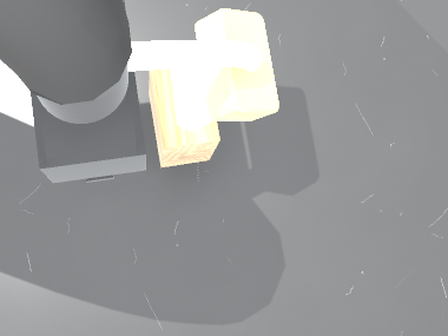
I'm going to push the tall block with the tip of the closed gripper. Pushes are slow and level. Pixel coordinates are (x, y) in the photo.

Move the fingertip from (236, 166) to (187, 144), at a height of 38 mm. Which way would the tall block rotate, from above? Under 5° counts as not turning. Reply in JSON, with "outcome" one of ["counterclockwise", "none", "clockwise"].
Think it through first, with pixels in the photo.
In the photo, it goes mostly left.
The center of mass is at (181, 114).
The push's line passes below the center of mass.
Pushing left, below the center of mass, turns it clockwise.
Answer: {"outcome": "clockwise"}
